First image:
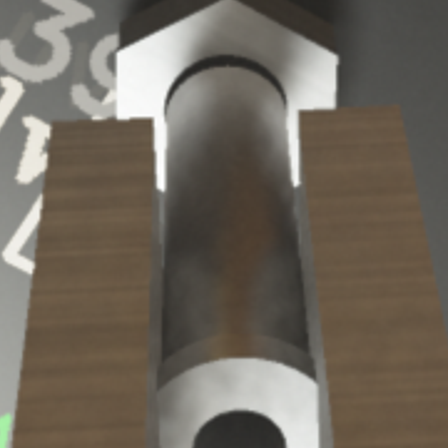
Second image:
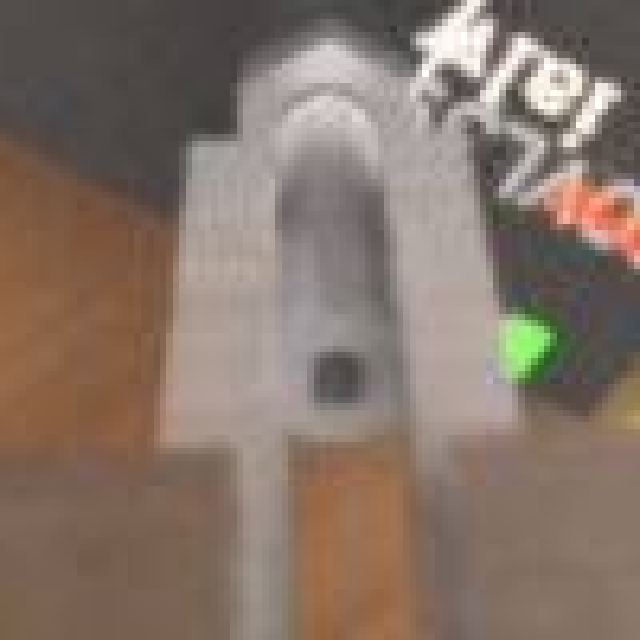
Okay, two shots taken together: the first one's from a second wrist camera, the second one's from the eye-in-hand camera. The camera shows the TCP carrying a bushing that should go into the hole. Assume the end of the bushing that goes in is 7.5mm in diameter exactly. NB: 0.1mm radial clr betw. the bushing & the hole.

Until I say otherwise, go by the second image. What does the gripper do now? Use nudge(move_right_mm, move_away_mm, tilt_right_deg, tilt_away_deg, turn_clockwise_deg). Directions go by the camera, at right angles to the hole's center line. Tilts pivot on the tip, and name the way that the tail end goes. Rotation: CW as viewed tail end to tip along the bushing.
nudge(0.0, 0.1, 1, 0, 0)
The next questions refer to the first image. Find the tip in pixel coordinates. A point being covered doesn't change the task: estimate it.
(226, 121)
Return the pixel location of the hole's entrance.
(225, 111)
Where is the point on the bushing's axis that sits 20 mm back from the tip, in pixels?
(233, 302)
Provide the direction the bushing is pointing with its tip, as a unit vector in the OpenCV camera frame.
[-0.05, -0.32, 0.94]
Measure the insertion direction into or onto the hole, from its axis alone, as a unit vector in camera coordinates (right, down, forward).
[-0.04, -0.33, 0.94]
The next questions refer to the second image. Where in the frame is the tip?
(326, 135)
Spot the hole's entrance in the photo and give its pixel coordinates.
(326, 129)
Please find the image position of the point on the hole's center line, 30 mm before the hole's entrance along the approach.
(342, 346)
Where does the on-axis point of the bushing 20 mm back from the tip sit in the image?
(333, 272)
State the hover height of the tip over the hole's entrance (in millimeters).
1.2 mm
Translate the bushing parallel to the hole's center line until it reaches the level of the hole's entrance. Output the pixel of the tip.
(326, 128)
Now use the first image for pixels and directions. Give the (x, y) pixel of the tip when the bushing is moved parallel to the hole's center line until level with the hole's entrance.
(226, 111)
